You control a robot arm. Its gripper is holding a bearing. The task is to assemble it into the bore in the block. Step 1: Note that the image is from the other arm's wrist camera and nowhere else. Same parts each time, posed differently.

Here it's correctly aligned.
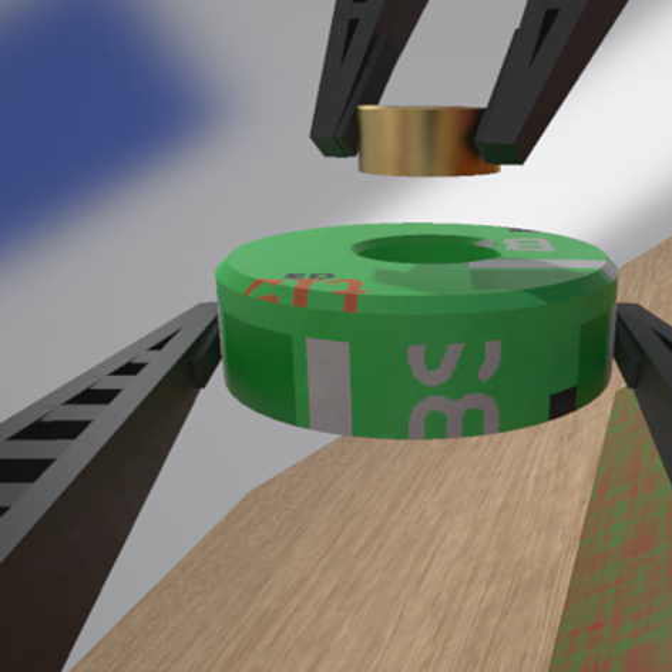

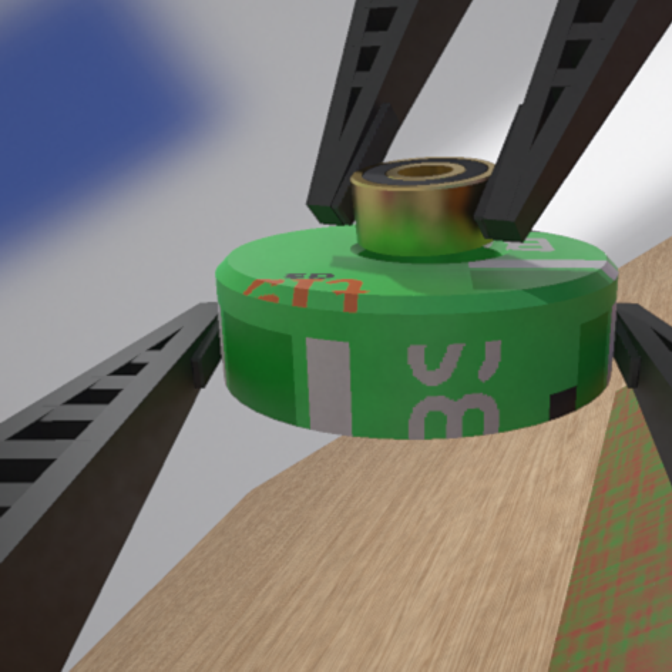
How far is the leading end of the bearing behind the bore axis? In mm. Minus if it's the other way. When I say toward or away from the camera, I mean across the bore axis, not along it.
-4.5
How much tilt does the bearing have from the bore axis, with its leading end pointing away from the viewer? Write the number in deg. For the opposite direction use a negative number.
7
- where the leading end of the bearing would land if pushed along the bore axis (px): [429, 253]
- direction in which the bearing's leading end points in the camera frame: [0.05, 0.92, 0.39]
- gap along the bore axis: 2.8 mm

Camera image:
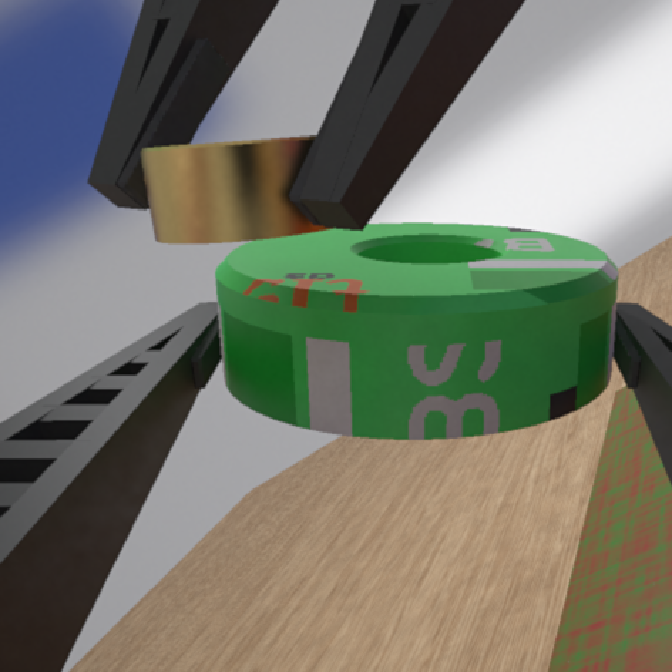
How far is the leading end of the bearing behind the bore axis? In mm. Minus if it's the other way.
-28.8
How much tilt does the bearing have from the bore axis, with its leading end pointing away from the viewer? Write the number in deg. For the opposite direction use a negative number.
-3
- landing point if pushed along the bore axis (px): [264, 302]
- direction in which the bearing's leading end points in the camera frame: [0.08, 0.97, 0.25]
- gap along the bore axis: 7.6 mm

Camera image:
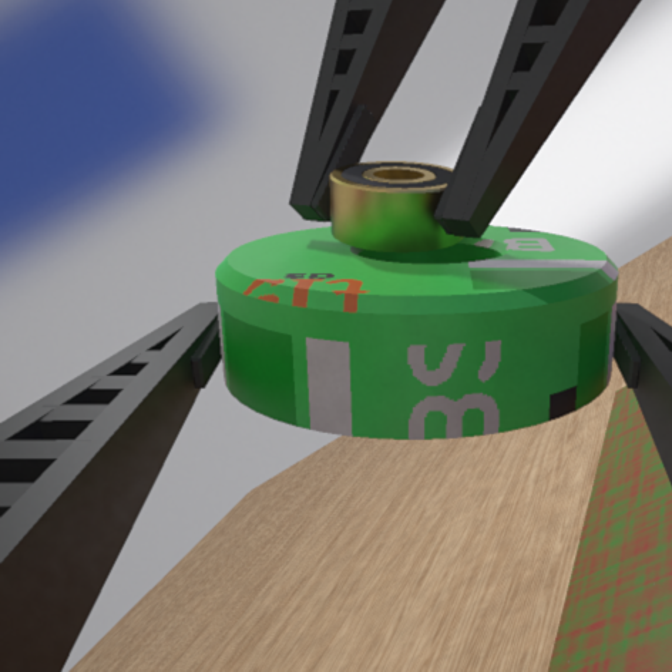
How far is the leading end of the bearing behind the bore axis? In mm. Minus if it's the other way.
5.4
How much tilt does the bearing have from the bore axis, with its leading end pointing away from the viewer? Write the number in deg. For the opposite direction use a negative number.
7
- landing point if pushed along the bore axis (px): [398, 241]
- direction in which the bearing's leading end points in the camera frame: [-0.04, 0.92, 0.40]
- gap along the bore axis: 1.4 mm

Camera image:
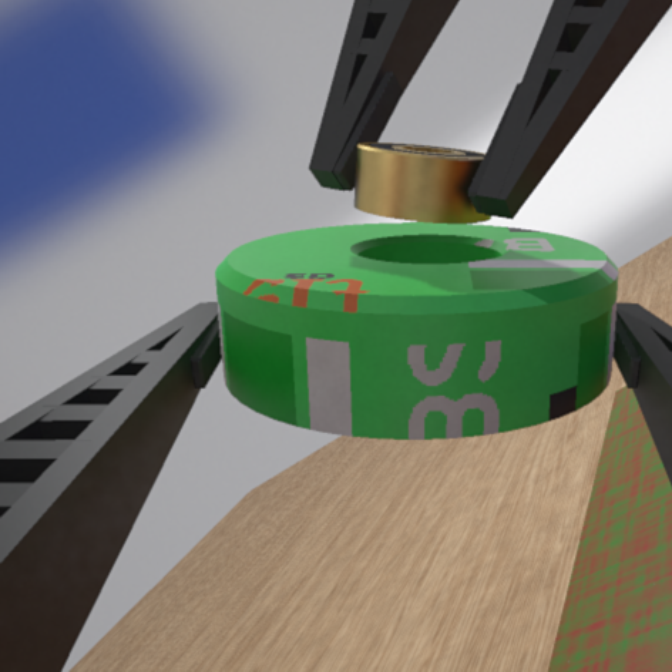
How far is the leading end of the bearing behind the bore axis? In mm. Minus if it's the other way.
1.6
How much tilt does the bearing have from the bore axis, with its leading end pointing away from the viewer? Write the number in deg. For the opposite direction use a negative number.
1
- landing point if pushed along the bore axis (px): [423, 245]
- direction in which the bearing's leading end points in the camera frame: [-0.09, 0.95, 0.29]
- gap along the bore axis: 5.0 mm

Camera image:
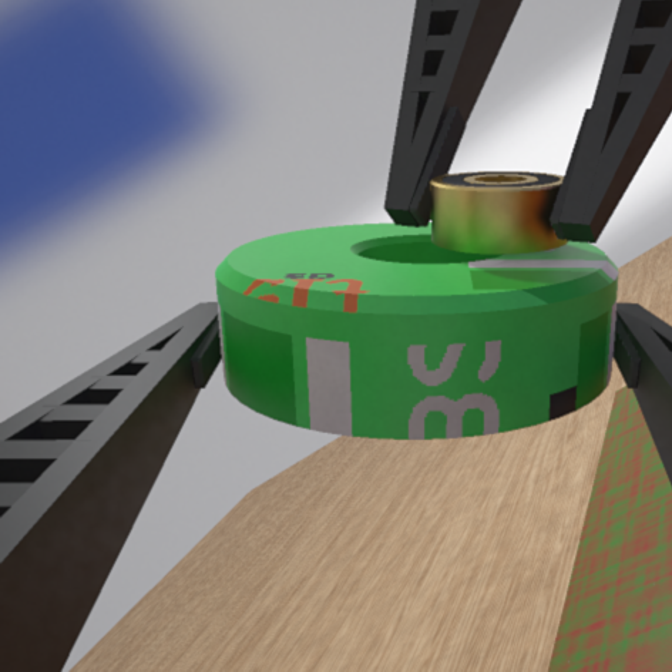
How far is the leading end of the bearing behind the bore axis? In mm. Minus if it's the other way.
1.5
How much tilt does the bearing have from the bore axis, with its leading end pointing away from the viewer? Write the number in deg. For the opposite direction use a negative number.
2
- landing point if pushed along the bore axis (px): [499, 246]
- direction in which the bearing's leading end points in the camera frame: [0.01, 0.95, 0.31]
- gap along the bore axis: 1.1 mm

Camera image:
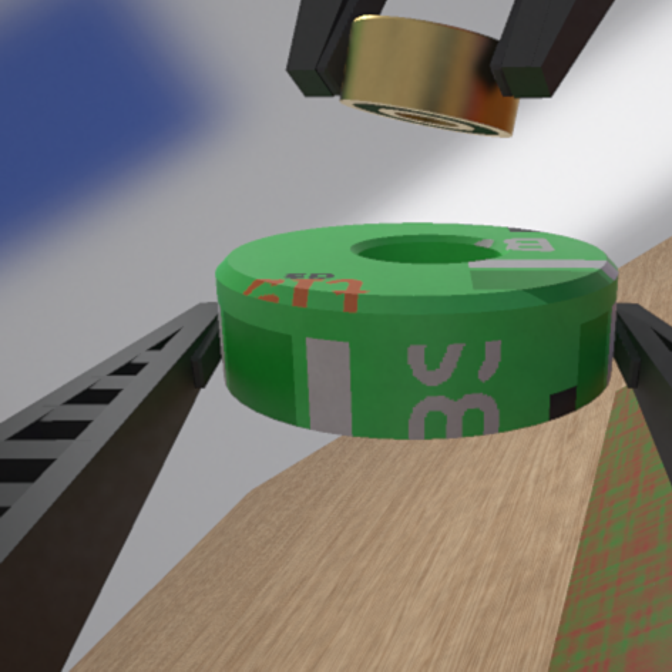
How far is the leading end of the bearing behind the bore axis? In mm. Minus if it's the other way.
-18.4
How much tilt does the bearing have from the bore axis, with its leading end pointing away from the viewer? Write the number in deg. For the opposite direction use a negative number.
-6
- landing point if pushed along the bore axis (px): [427, 276]
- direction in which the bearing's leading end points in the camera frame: [-0.19, 0.97, 0.17]
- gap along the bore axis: 17.9 mm

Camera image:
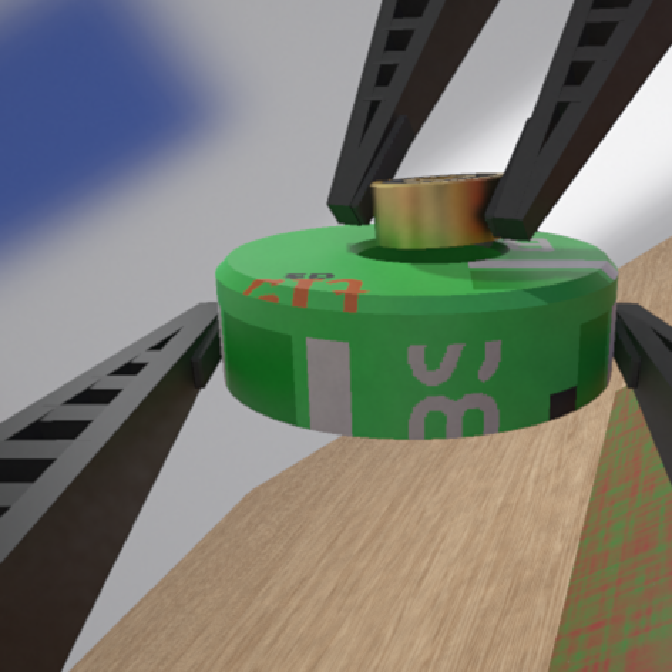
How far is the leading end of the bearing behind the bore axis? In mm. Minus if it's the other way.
2.6
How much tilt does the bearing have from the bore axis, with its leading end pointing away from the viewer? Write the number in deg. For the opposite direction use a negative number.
-2
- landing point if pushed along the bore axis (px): [443, 244]
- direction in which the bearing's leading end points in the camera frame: [0.07, 0.97, 0.24]
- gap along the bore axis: 1.0 mm
